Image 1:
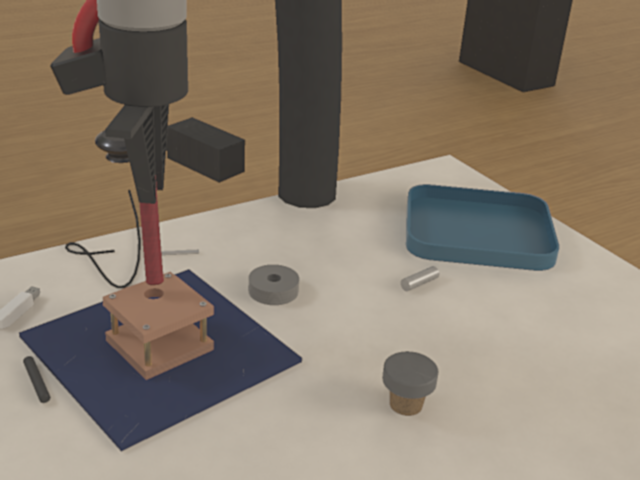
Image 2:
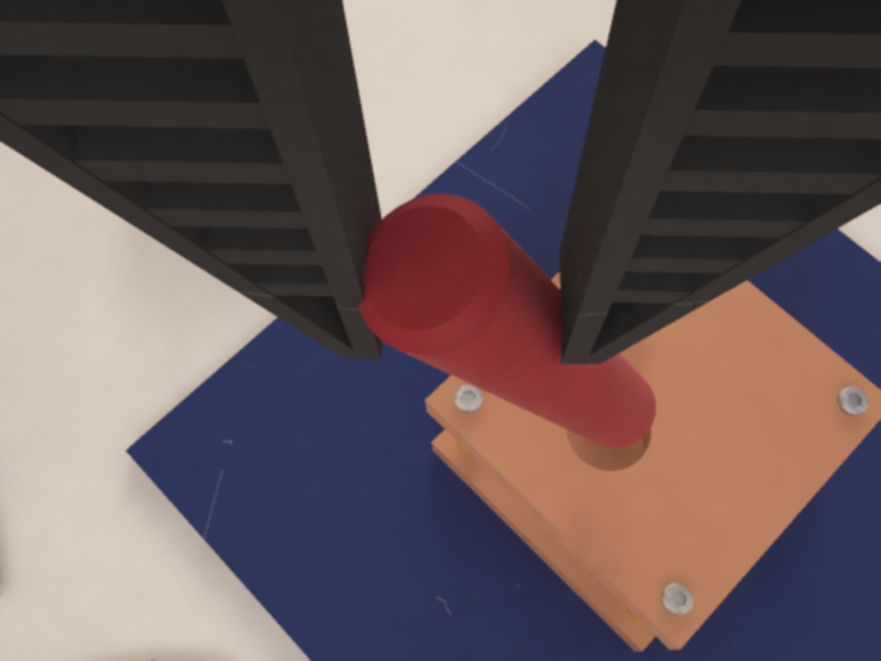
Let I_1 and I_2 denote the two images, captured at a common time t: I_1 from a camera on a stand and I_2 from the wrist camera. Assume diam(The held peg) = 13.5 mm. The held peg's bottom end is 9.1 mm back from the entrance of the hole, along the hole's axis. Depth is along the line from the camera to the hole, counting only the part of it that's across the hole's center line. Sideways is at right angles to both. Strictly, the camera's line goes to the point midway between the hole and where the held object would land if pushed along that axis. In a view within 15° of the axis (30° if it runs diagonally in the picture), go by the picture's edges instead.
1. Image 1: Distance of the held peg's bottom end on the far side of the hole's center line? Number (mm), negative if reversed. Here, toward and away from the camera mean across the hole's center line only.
0
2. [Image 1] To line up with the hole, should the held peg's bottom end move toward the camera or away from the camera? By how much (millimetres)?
0 mm
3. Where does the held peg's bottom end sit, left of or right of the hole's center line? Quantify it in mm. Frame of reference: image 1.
Right, 1 mm
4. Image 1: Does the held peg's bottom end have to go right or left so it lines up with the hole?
Left
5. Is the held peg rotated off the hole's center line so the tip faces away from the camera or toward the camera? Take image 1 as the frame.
Toward
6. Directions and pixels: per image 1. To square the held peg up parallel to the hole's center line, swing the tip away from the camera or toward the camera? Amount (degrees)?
Away, 20.9 degrees
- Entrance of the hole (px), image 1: [153, 293]
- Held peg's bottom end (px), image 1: [155, 283]
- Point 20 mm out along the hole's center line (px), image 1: [152, 271]
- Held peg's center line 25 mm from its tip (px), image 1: [152, 251]
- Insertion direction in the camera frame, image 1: [-0.06, 0.86, 0.51]
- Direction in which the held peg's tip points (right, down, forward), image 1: [0.04, 0.98, 0.18]
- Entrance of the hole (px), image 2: [608, 428]
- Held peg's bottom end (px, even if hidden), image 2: [616, 408]
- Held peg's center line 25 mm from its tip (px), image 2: [584, 385]
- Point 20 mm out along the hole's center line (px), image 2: [628, 397]
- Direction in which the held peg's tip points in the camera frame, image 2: [0.35, 0.20, 0.92]
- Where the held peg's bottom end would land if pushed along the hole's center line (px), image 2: [608, 422]
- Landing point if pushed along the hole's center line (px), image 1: [155, 293]
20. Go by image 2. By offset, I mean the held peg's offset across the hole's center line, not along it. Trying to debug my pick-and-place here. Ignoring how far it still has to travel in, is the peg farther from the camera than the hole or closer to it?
Farther
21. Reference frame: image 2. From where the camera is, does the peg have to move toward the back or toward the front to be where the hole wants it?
front
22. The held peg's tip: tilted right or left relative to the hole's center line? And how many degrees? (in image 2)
Right, 12.5 degrees
